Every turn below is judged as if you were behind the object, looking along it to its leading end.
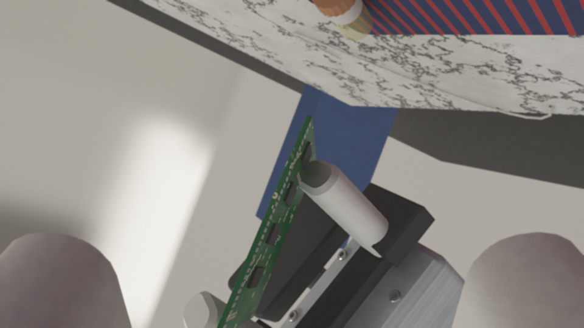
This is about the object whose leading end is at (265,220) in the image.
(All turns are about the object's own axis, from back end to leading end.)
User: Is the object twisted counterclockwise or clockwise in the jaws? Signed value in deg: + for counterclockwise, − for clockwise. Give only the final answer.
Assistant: -18

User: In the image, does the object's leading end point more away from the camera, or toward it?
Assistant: Toward

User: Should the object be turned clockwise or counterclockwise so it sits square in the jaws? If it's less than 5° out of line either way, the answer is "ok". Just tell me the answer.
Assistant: Counterclockwise
